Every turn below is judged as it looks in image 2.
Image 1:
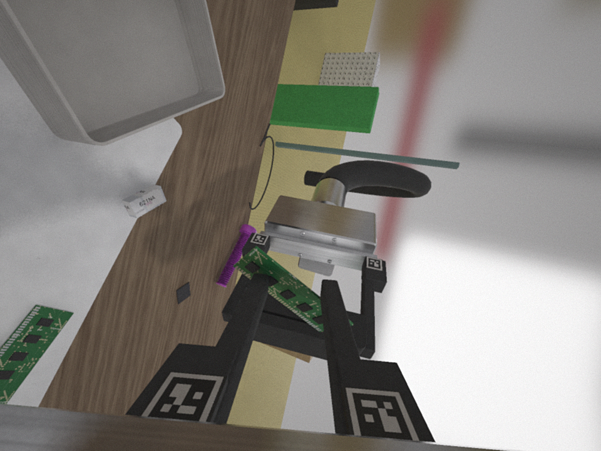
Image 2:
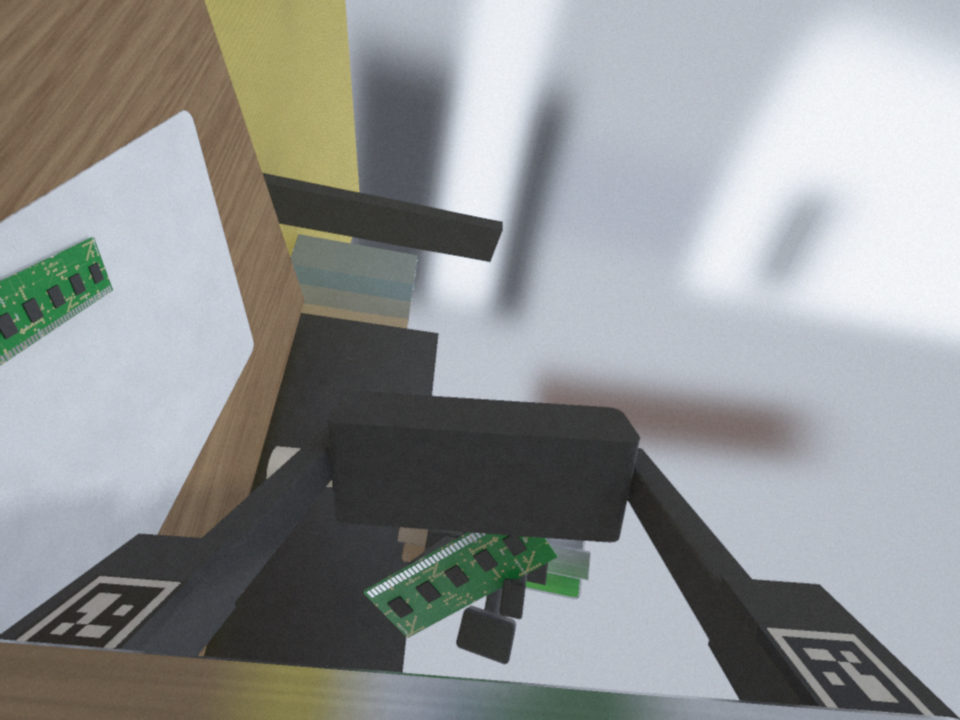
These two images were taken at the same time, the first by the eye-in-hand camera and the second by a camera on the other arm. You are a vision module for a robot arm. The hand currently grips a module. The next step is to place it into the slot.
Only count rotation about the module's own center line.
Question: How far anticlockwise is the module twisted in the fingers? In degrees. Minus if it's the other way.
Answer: +21

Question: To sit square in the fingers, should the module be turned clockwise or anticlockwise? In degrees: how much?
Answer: 21 degrees clockwise
